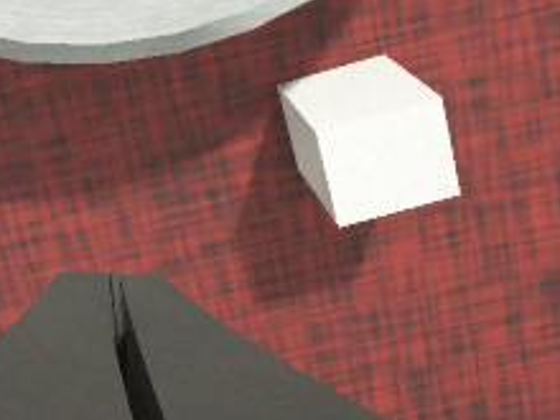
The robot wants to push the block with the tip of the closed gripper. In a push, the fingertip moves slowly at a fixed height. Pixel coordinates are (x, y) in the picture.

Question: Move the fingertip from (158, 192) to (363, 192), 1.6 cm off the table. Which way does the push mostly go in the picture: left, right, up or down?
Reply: right

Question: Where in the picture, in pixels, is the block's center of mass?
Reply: (362, 136)

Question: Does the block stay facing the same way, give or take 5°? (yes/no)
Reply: no
